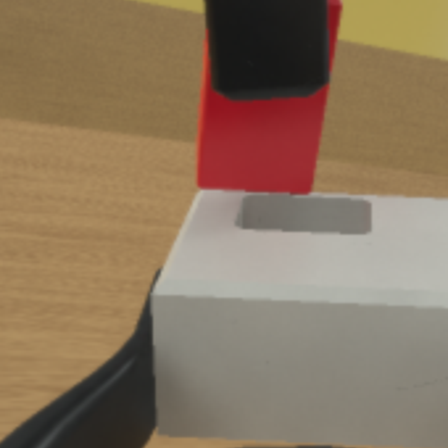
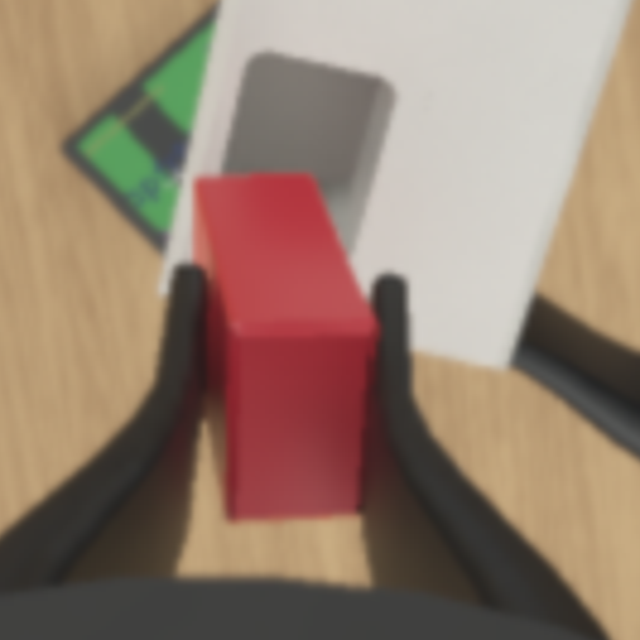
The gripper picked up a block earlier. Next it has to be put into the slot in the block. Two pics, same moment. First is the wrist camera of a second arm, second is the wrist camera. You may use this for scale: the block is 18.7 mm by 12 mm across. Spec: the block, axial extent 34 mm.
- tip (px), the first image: (252, 176)
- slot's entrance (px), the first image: (305, 213)
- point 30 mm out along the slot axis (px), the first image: (311, 32)
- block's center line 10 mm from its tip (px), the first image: (258, 122)
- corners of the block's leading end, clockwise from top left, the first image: (200, 157), (299, 163), (306, 195), (200, 189)
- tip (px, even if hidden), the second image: (250, 257)
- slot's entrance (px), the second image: (300, 162)
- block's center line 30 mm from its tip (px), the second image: (294, 405)
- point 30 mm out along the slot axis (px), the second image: (286, 316)
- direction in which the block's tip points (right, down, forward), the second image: [-0.15, -0.37, 0.91]
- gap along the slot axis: 5.1 mm
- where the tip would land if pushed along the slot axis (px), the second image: (253, 233)
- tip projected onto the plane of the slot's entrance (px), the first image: (252, 204)
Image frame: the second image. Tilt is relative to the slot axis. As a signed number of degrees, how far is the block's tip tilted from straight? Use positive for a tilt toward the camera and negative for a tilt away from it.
-5.7°
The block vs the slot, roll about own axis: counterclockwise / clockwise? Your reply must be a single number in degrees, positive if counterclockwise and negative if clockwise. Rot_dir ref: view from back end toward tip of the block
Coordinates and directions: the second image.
10.2
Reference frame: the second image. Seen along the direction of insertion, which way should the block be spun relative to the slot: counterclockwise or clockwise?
It should be spun clockwise.
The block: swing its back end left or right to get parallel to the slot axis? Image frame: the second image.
left
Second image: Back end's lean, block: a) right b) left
a
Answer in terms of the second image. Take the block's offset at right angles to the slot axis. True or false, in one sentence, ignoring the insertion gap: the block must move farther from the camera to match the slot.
False, it must not move farther from the camera.
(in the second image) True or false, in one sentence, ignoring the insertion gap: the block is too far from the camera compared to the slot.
True, it is too far from the camera.
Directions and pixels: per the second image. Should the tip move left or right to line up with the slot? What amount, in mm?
right, 3.9 mm
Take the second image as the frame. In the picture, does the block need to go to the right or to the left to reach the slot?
It needs to go to the right.
